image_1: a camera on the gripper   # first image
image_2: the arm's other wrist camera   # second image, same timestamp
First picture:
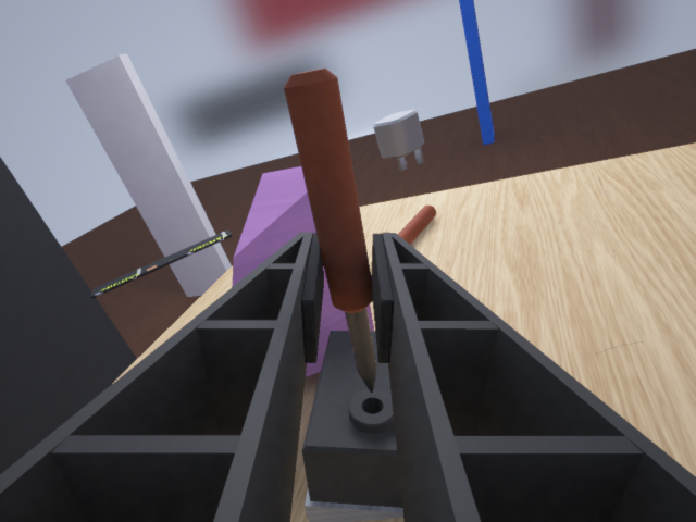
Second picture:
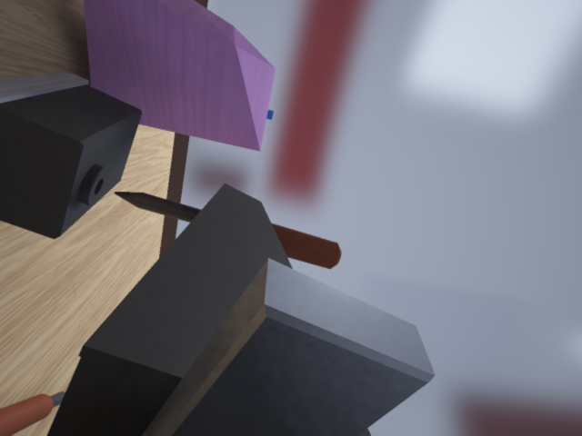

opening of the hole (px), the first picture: (372, 405)
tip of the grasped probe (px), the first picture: (371, 391)
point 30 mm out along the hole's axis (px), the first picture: (368, 319)
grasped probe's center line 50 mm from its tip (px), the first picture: (339, 229)
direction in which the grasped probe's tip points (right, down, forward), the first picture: [0.17, 0.88, 0.44]
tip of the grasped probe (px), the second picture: (114, 192)
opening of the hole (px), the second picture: (98, 186)
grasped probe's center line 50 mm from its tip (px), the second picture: (255, 233)
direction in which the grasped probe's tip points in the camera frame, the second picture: [-0.93, -0.29, -0.21]
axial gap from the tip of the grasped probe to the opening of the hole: 5.2 mm
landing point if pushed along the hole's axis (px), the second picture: (99, 186)
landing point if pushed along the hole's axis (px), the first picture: (372, 405)
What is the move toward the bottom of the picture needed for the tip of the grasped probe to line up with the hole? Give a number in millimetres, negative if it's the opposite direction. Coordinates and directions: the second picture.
+0.2
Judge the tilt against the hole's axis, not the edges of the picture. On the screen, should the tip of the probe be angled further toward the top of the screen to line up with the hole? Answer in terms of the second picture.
Yes
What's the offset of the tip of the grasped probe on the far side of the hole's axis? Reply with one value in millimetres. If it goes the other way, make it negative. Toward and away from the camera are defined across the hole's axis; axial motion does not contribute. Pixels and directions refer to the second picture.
+0.1
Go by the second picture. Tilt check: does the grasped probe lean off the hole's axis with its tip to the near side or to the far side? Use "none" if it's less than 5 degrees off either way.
none
